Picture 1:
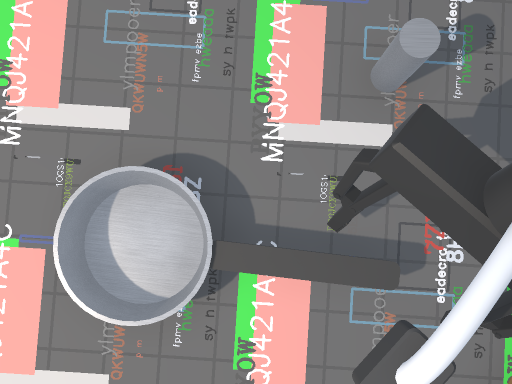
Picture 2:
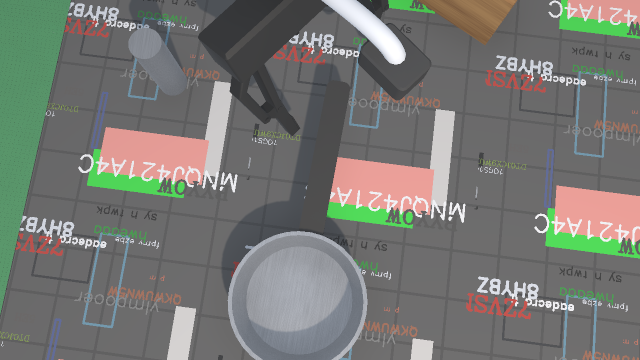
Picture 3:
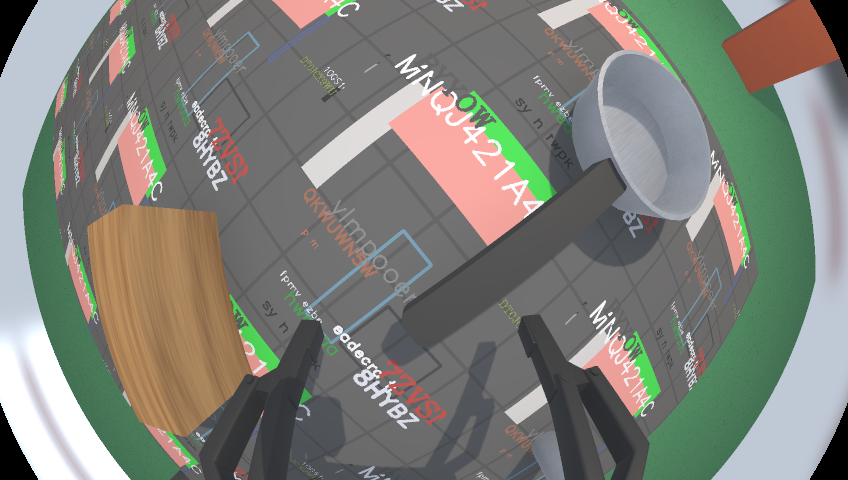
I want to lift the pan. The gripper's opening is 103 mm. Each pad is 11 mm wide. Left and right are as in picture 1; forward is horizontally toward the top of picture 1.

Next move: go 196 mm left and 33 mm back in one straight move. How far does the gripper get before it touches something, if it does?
About 60 mm
